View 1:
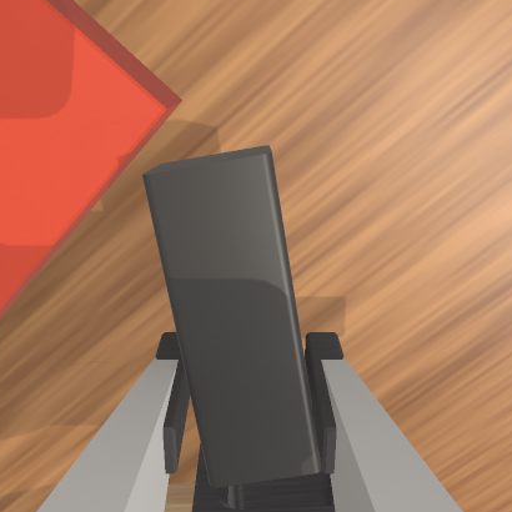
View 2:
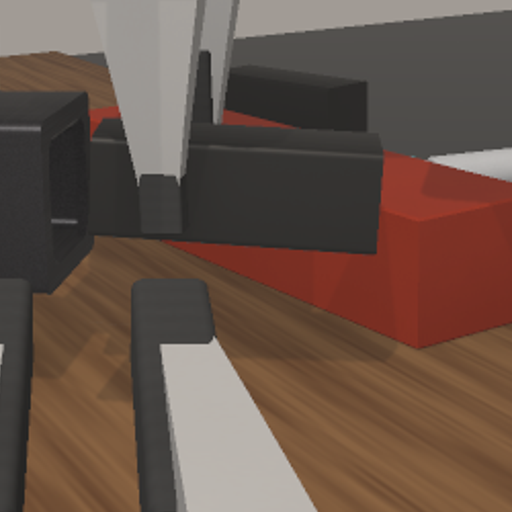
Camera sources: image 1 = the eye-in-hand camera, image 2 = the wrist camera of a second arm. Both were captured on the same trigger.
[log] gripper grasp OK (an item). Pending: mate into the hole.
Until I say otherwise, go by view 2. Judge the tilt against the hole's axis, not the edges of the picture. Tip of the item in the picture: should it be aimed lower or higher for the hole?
lower
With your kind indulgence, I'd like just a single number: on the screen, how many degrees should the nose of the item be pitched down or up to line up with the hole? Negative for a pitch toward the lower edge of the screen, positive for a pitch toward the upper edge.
-2.1°
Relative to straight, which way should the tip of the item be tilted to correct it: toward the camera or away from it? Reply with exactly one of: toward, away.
away
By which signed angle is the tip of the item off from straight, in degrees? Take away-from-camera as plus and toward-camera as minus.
-7.9°
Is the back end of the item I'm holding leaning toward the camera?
No.
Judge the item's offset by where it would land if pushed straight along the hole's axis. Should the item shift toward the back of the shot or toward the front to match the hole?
Toward the front
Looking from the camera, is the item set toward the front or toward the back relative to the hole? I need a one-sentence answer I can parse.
It is set toward the back.
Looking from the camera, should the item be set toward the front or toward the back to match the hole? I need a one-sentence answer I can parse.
It should be set toward the front.
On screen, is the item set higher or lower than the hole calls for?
higher
